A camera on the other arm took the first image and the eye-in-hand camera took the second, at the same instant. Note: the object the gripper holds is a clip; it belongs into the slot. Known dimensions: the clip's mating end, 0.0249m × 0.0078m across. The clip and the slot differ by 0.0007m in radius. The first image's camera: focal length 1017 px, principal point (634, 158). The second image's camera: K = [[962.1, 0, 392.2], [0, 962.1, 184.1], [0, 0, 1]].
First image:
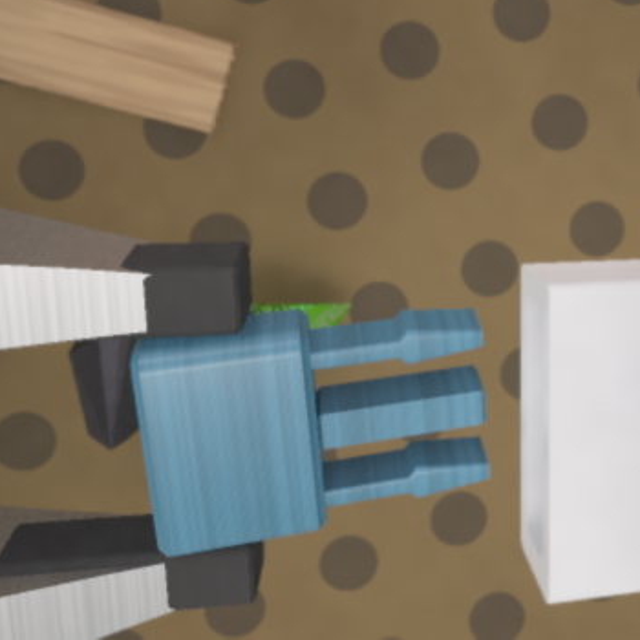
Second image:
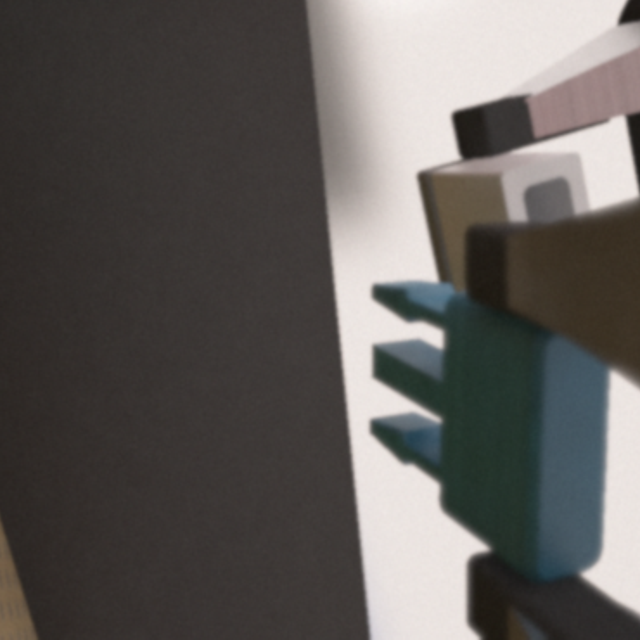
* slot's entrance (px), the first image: (534, 424)
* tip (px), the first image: (481, 393)
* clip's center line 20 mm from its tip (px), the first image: (330, 416)
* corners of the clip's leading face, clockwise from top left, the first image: (473, 307), (482, 330), (489, 479), (480, 450)
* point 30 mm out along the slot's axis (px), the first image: (234, 450)
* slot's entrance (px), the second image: (560, 260)
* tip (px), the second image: (394, 356)
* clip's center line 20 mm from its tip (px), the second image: (466, 396)
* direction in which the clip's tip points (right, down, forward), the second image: [-0.46, -0.09, 0.88]
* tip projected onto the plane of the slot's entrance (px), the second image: (390, 355)
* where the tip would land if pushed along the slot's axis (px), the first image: (489, 392)

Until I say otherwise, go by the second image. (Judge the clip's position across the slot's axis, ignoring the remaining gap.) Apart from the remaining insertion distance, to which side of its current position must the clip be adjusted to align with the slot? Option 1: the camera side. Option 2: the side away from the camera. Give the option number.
2

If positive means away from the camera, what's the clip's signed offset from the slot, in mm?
-26 mm

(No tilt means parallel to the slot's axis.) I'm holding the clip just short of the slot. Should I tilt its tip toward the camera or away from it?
Away from the camera.

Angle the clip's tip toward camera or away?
away

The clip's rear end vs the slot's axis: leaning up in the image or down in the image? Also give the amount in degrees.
4 deg down

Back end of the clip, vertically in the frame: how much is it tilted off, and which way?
4°, down

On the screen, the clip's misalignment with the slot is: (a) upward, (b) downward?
(b) downward

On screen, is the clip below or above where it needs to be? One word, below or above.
below

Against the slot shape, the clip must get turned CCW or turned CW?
CCW

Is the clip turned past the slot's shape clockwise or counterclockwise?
clockwise

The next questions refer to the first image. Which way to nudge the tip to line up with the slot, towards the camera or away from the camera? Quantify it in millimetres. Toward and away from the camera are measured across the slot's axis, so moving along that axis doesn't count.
33 mm towards

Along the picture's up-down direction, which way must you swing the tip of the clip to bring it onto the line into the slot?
Downward

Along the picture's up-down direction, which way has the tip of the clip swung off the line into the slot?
Upward
